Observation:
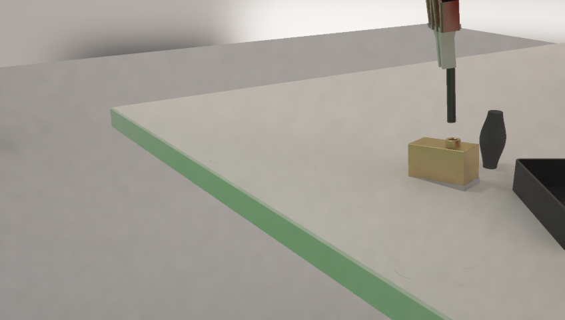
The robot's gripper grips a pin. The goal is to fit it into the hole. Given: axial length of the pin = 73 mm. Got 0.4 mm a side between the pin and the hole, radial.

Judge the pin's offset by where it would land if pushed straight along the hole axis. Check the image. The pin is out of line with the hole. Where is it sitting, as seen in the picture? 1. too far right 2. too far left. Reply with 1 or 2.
2
